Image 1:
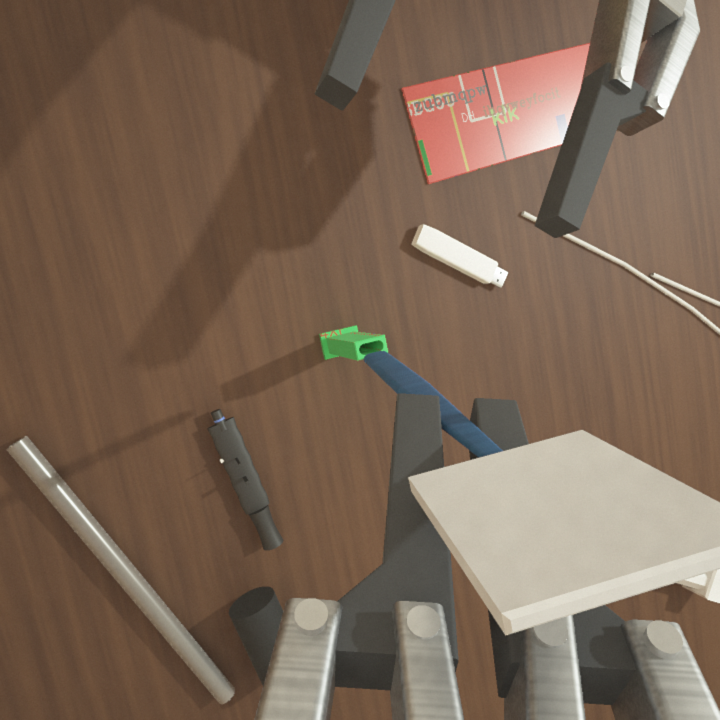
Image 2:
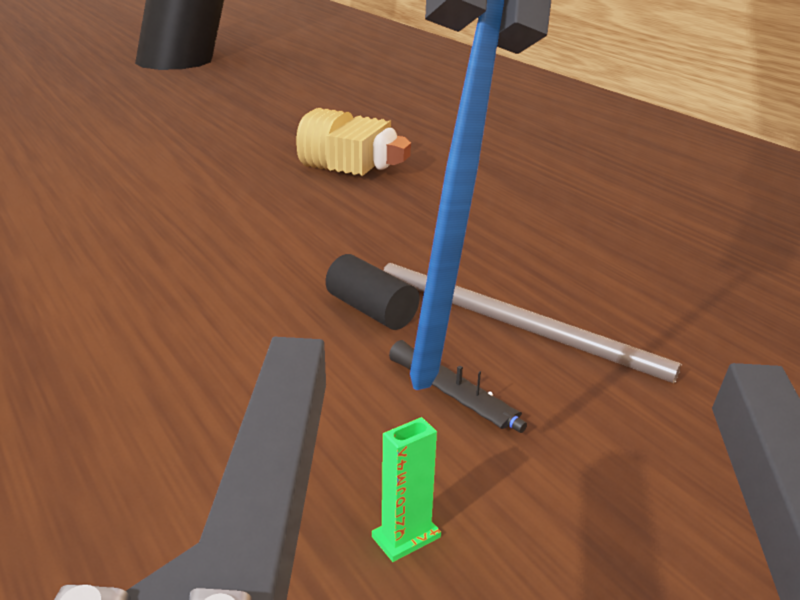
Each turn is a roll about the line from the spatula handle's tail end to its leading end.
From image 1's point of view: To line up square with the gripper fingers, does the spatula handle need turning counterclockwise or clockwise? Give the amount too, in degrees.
15.5° clockwise
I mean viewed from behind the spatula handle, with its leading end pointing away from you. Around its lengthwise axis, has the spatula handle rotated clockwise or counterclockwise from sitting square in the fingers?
Counterclockwise
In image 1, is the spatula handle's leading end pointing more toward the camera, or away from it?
Away
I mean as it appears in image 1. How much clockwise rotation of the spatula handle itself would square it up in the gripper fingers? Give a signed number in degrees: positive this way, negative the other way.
15.5
